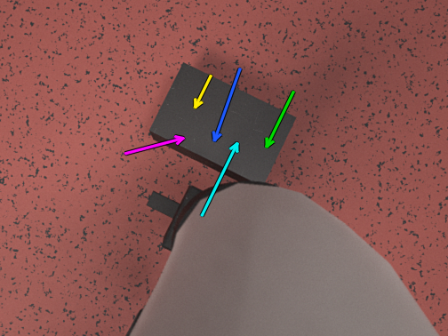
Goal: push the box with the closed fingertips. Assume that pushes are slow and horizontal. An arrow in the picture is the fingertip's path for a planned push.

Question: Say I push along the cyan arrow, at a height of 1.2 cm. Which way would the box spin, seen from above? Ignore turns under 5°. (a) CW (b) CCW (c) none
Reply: b

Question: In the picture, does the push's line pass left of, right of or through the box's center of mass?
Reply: Right of it

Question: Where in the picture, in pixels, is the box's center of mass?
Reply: [218, 129]

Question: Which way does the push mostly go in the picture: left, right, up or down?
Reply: up

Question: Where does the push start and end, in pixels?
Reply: From [202, 215] to [237, 143]
